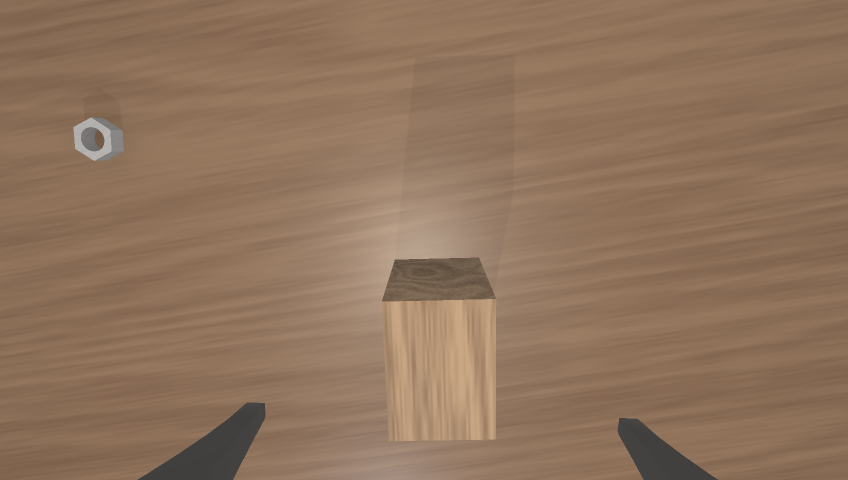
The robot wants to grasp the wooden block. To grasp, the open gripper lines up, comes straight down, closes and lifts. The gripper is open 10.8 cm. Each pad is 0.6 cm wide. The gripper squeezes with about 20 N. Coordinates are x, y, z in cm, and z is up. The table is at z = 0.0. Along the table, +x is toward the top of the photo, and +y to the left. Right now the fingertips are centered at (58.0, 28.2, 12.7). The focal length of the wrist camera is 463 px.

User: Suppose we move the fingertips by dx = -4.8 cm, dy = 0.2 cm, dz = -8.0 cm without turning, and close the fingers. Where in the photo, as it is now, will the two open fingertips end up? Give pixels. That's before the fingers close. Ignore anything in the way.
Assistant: (324, 405) and (542, 414)

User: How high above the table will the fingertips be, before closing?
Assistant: 4.8 cm

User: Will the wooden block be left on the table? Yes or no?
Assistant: No

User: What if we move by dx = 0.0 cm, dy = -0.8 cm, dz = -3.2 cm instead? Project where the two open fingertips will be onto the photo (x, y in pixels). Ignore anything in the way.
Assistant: (316, 361) and (605, 373)

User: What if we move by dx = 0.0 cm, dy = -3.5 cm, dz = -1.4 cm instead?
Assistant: (383, 387) and (707, 400)

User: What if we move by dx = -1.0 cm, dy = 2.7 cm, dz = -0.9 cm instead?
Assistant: (196, 419) and (521, 432)

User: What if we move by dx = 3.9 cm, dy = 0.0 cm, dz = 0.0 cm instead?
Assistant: (255, 287) and (630, 302)

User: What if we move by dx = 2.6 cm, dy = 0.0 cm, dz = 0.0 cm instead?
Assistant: (259, 329) and (626, 344)

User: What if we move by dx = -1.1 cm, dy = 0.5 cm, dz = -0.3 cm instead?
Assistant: (256, 433) and (595, 447)

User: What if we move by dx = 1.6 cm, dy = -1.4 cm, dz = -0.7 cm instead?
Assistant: (314, 352) and (658, 366)
